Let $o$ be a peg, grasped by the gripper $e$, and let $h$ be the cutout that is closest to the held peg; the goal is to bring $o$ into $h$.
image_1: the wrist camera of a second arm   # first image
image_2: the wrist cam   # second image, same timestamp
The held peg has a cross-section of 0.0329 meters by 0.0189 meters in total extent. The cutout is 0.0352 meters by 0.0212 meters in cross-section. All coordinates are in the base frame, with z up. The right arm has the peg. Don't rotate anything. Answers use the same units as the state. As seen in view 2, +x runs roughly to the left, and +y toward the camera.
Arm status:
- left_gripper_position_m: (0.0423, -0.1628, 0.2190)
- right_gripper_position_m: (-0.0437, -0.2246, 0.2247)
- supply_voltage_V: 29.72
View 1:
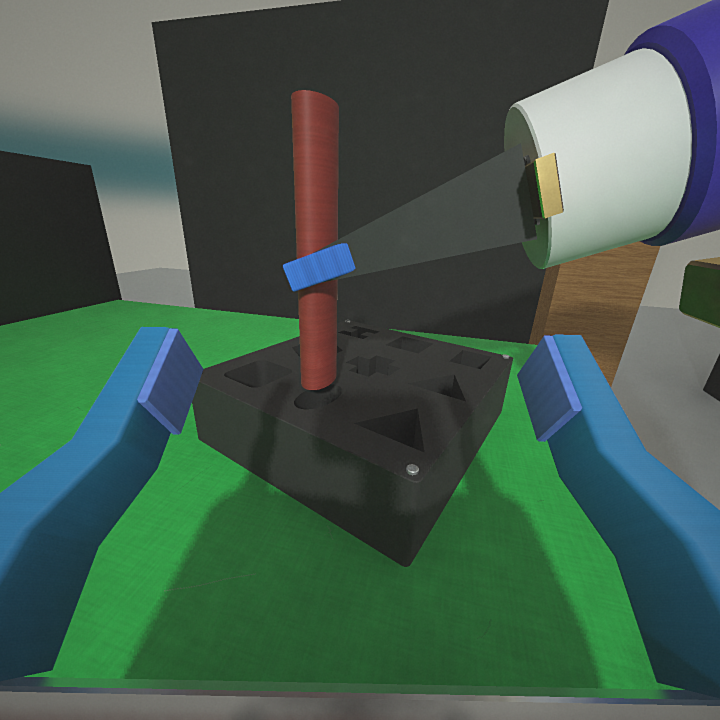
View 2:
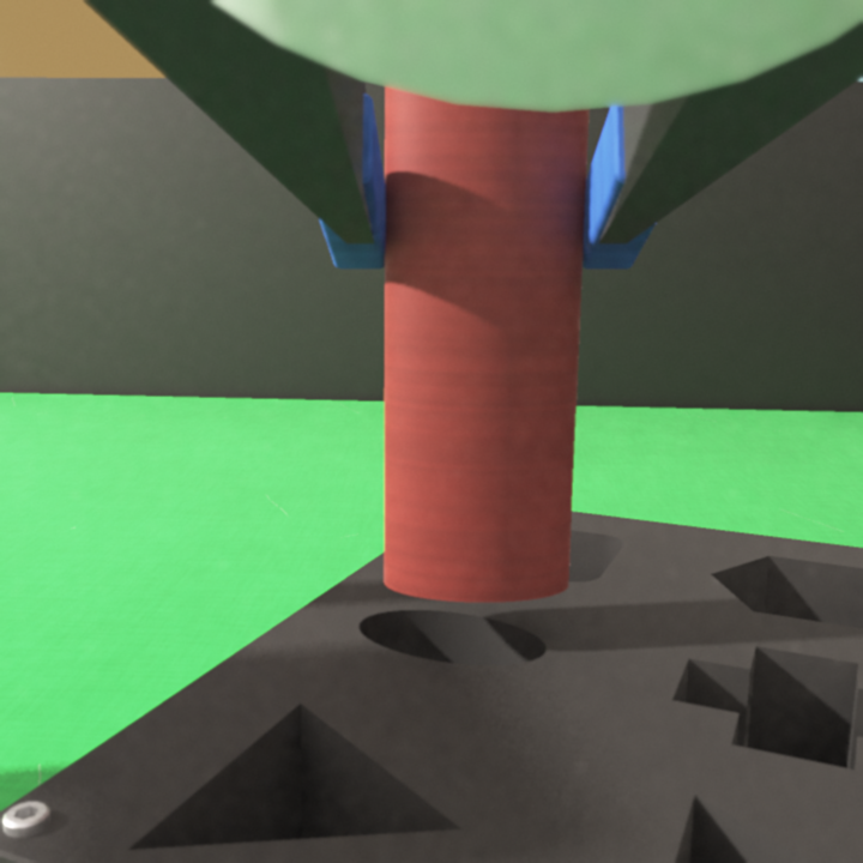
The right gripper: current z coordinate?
0.2247 m

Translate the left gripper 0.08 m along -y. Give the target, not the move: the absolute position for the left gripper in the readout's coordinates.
(0.0423, -0.2428, 0.2190)

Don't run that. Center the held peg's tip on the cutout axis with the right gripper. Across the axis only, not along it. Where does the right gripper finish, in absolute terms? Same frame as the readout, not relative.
(-0.0395, -0.2228, 0.2247)

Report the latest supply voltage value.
29.72 V
